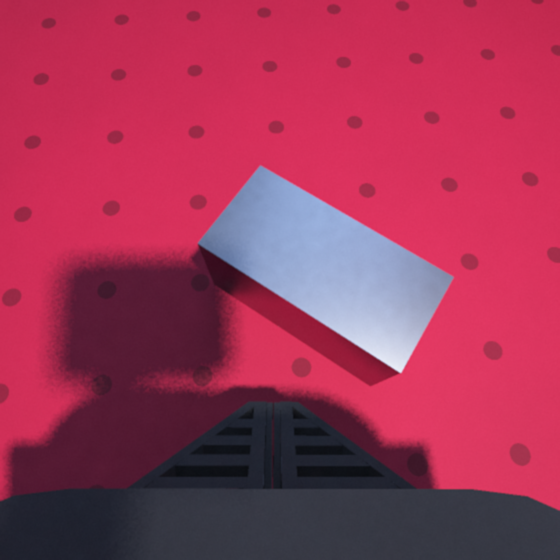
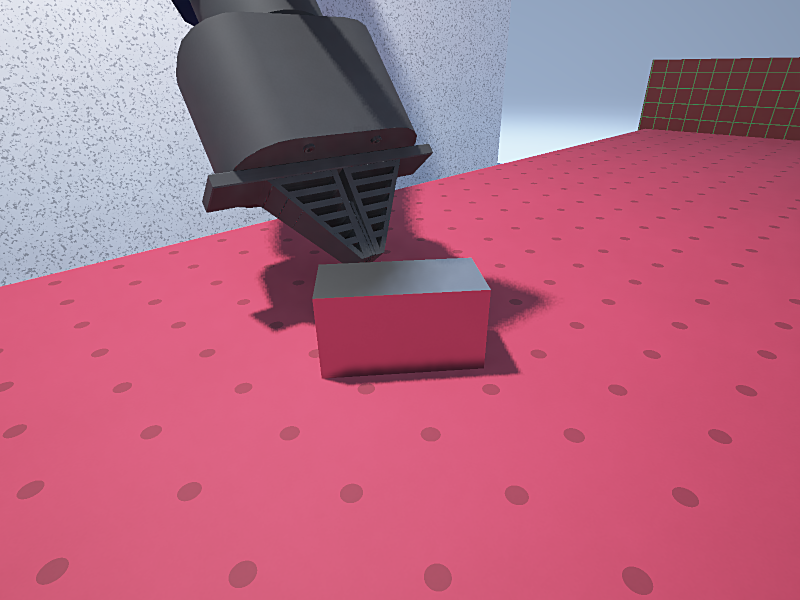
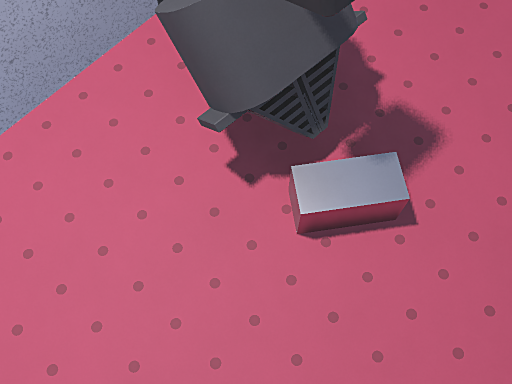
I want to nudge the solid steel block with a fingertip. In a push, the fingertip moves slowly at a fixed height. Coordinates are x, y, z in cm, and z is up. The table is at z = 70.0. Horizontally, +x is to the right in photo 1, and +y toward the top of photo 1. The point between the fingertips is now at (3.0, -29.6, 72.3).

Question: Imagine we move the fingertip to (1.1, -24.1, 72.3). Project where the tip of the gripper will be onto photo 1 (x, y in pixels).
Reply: (210, 228)

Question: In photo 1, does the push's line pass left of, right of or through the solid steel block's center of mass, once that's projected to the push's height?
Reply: Left of it

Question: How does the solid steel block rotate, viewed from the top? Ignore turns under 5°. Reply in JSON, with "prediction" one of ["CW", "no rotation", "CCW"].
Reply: {"prediction": "CW"}

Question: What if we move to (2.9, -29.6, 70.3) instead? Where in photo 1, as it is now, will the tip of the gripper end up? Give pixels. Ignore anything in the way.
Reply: (268, 424)

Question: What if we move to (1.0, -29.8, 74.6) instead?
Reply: (175, 430)

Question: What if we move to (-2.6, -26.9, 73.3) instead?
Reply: (52, 309)
